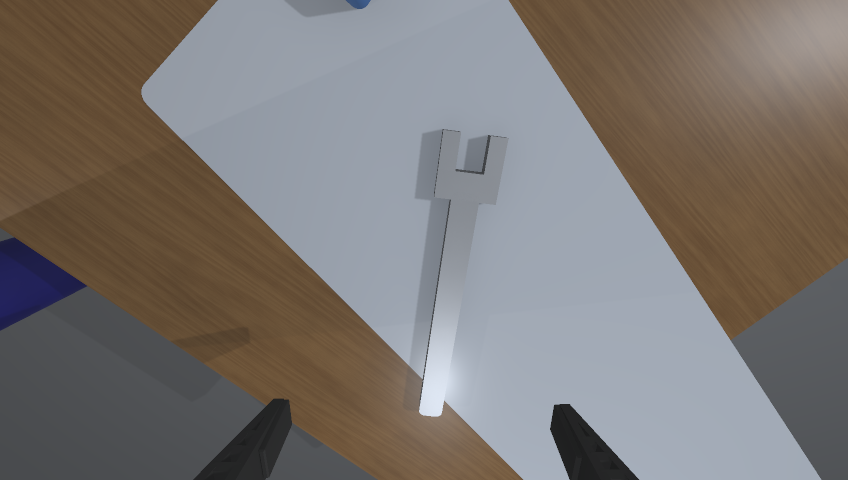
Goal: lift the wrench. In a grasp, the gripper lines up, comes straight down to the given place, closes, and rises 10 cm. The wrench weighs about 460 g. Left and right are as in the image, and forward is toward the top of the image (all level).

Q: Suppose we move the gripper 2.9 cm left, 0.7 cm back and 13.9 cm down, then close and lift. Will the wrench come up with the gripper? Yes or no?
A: No

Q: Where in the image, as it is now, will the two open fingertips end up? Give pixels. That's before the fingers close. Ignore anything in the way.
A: [317, 276] and [452, 279]

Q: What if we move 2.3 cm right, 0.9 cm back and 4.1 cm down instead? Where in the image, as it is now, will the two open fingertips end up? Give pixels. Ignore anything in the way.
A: [367, 364] and [569, 367]

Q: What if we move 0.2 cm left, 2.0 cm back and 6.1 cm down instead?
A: [329, 356] and [509, 360]
